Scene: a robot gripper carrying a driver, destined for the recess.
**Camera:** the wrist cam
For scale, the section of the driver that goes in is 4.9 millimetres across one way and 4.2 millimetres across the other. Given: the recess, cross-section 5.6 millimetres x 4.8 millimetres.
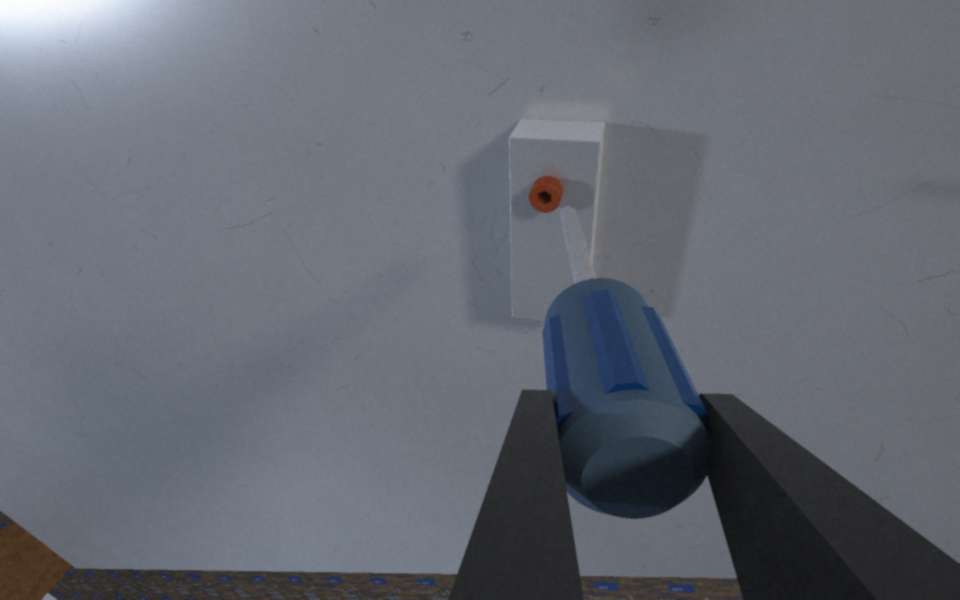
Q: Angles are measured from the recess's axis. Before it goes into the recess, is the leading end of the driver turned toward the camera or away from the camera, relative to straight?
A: away
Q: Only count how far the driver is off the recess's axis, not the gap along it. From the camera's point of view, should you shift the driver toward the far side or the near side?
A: The far side
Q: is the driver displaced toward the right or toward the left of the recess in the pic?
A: toward the right
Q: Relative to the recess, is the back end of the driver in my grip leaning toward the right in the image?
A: Yes
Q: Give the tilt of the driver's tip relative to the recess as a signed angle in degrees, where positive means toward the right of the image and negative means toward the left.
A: -9°
